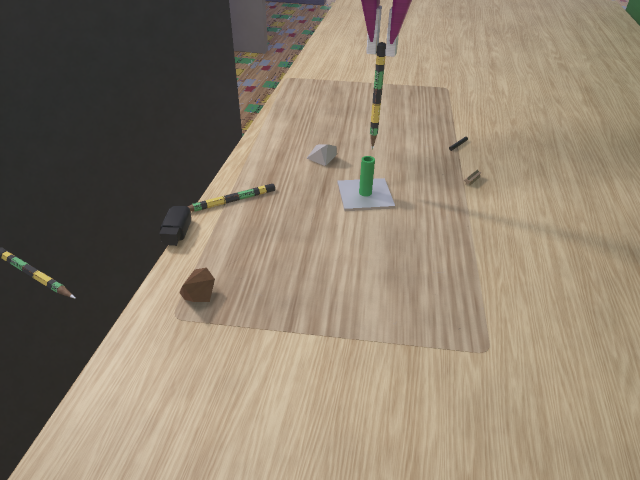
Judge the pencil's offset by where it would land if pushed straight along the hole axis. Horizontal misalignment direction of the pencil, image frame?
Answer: right

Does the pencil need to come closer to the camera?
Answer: Yes.

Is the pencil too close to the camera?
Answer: No.
